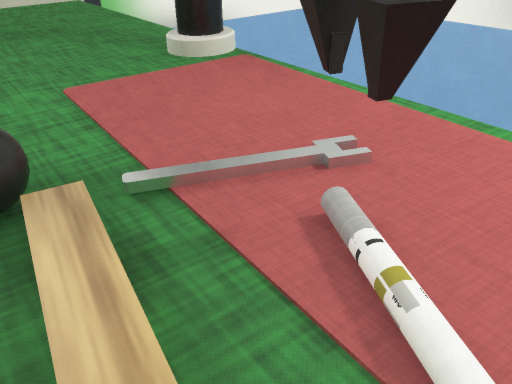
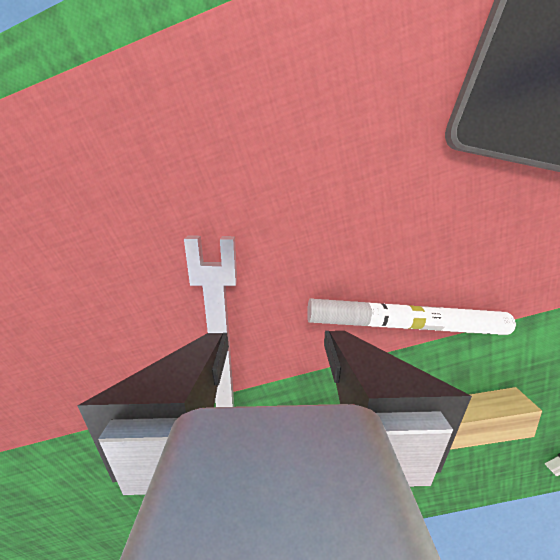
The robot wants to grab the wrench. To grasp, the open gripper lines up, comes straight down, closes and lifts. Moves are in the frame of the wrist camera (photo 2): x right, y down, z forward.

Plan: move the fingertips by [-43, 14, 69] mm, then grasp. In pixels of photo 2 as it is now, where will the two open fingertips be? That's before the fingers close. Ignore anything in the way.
[187, 336] and [247, 335]

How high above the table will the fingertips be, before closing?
5 mm

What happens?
It's held firmly, and lifts cleanly.

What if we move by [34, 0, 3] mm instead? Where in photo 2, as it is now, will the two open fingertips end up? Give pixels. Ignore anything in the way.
[303, 338] and [397, 336]

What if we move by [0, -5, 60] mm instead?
[246, 311] and [308, 310]

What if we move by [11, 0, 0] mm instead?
[253, 339] and [348, 337]

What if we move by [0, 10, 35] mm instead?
[240, 342] and [313, 340]

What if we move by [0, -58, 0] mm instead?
[228, 208] and [324, 207]

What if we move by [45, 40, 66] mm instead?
[310, 373] and [370, 372]

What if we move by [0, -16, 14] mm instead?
[234, 301] and [319, 300]

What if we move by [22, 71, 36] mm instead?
[278, 445] and [350, 443]
